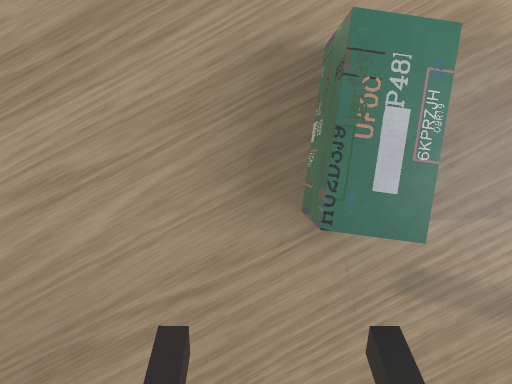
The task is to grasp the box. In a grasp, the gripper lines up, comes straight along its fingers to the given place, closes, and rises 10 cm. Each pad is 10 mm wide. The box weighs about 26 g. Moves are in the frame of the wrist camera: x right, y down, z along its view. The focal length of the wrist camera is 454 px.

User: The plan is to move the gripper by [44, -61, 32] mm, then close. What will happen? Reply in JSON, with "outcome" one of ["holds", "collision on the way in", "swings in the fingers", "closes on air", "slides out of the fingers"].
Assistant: {"outcome": "collision on the way in"}

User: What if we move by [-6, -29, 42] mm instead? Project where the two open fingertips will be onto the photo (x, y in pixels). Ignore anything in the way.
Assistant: [190, 224] and [324, 225]

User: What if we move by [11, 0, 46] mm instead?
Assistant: [234, 298] and [365, 299]

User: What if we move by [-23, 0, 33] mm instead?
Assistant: [140, 307] and [281, 307]

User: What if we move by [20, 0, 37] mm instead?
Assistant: [259, 304] and [396, 304]

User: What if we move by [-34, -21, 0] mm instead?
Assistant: [69, 262] and [247, 263]
